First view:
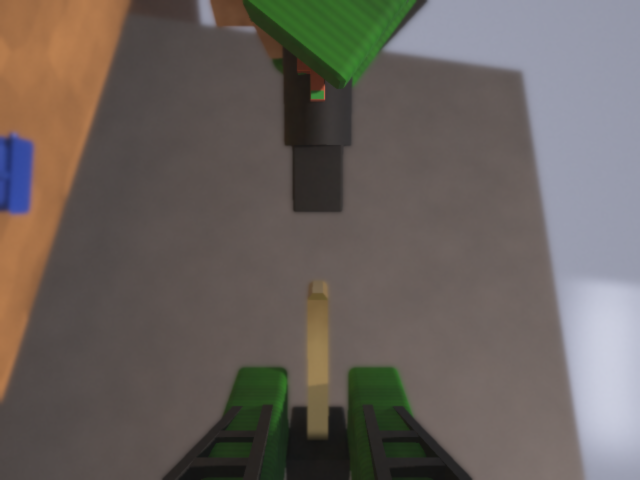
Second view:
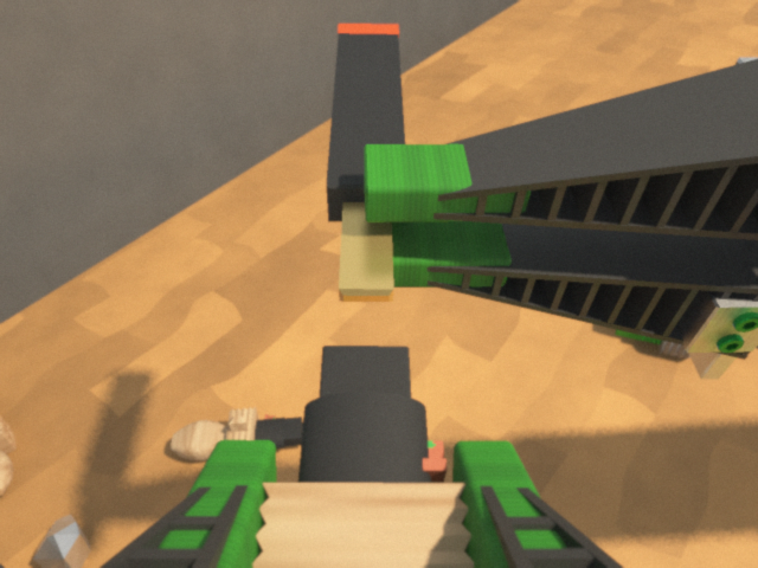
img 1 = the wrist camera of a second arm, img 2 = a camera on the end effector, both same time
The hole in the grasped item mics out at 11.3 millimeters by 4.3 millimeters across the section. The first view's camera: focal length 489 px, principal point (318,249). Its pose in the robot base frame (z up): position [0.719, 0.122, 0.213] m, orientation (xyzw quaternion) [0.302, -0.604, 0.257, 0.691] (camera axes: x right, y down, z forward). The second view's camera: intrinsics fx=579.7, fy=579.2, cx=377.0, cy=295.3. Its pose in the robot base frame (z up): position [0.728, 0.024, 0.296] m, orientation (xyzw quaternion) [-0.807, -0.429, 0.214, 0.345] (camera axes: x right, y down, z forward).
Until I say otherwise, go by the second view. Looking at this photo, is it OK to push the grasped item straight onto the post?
Yes. It's lined up and straight, so guide it straight on.
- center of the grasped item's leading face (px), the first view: (317,207)
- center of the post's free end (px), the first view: (317,286)
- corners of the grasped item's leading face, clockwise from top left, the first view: (296,203), (339,203), (343,212), (292,212)
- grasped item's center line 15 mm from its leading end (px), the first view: (317,116)
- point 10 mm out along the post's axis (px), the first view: (317,229)
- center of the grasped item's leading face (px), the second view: (365,358)
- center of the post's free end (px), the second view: (366,298)
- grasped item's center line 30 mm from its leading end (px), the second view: (364,531)
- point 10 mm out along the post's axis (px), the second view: (365,340)
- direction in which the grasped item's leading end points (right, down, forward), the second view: [-0.01, -0.76, 0.65]
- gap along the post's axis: 13.8 mm
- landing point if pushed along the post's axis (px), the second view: (366,298)
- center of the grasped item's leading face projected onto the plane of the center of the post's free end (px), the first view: (317,286)

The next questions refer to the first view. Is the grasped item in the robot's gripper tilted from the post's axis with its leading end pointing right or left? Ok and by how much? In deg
0°
